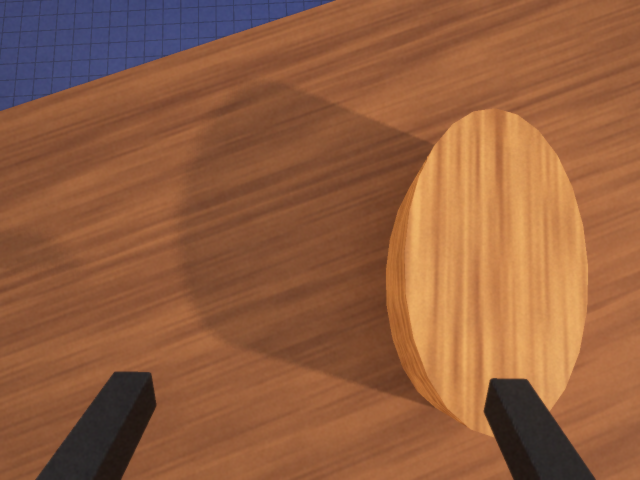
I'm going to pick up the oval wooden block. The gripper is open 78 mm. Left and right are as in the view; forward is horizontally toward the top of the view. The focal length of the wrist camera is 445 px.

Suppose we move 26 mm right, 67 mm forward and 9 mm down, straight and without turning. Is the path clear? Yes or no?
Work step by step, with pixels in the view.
Path of the gripper's tip: (319, 393) to (411, 143)
Height above the table: 70 mm to 61 mm
Nothing is in the way.
Answer: Yes

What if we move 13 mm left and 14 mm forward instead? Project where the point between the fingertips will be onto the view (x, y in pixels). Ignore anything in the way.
(267, 330)

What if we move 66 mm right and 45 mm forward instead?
(579, 208)

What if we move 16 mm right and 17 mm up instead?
(400, 402)

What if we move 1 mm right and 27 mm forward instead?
(323, 278)

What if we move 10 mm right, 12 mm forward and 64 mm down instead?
(346, 340)

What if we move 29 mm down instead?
(320, 380)

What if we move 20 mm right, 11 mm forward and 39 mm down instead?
(382, 343)

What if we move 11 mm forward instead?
(319, 345)
